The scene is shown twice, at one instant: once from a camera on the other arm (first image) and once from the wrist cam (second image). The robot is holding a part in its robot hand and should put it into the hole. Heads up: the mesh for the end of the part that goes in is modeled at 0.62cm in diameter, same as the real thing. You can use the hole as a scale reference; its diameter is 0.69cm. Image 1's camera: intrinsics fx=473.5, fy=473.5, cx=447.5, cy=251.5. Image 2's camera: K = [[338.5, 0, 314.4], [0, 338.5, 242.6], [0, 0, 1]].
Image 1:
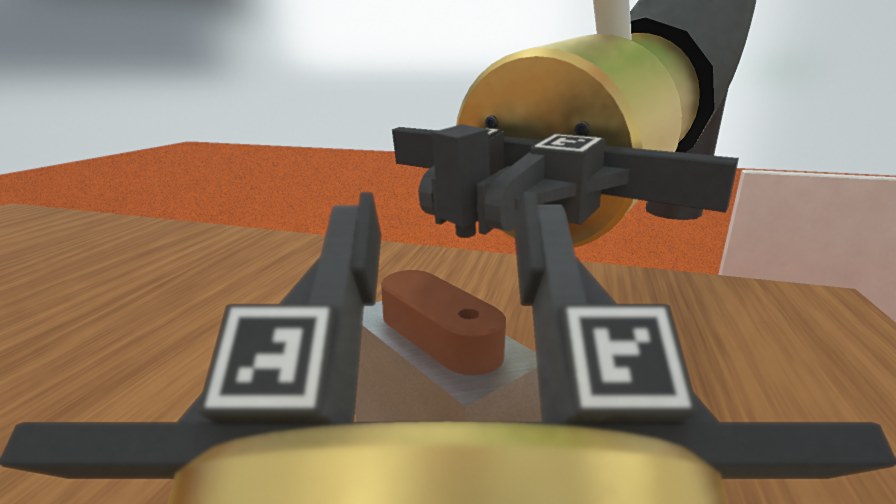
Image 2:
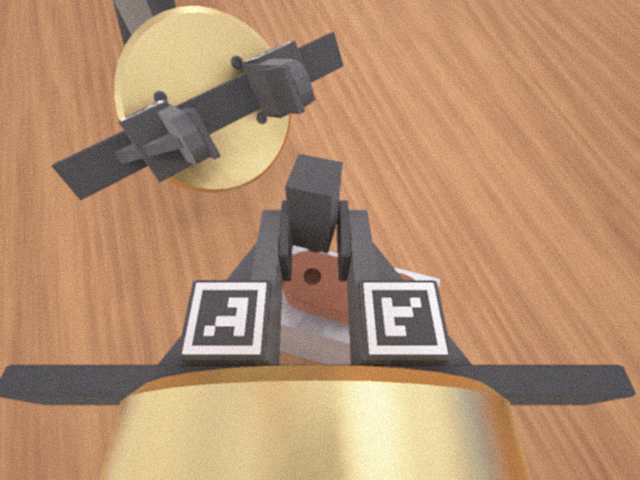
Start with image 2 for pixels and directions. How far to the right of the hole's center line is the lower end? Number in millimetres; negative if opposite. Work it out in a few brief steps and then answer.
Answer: Lower end at (314,244), hole at (312,276)
Gap along the axis ≈ 27.1 mm
Pushed straight in, it lands at (314,273)
Its miss has a component of 2.3 px to the right
Scale that way ≈ 2.64 px/mm
Offset = 2.3 / 2.64 = 0.9 mm
=> 0.9
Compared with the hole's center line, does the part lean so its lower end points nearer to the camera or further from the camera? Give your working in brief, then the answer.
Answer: If it were straight, the part would be seen about 24° from end-on
It's seen about 32° from end-on
Its rear end leans 32 - 24 = 8° further from the camera, so its lower end points nearer to the camera
=> Nearer
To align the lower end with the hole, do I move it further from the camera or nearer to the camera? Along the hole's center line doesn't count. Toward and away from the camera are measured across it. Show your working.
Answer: Image 2: lower end at (314,244), hole at (312,276)
Image 1: lower end at (466,233), hole at (468,313)
Let g be the gap along the axis, d the offset away from image 2's camera, and s the offset to the right in image 2
s ≈ 0.9 mm
In image 2 it looks 9.8 mm out along the axis: 0.32 g + 0.95 d - 0.01 s = 9.8
In image 1 it looks 23.6 mm out along the axis: 0.88 g - 0.4 d + 0.26 s = 23.6
Solving: g = 27.1 mm, d = 1.2 mm
=> Nearer
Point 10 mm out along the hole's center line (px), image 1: (469,285)
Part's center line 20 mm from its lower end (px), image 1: (461,168)
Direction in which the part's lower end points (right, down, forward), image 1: [0.07, 0.89, 0.46]
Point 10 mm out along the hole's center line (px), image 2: (312,267)
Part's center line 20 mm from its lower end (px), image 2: (314,203)
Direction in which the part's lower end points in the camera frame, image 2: [0.00, 0.53, 0.85]
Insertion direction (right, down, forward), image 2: [0.00, 0.42, 0.91]
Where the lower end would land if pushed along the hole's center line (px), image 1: (464,314)
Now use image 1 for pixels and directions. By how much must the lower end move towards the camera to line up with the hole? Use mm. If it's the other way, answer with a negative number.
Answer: -0.4
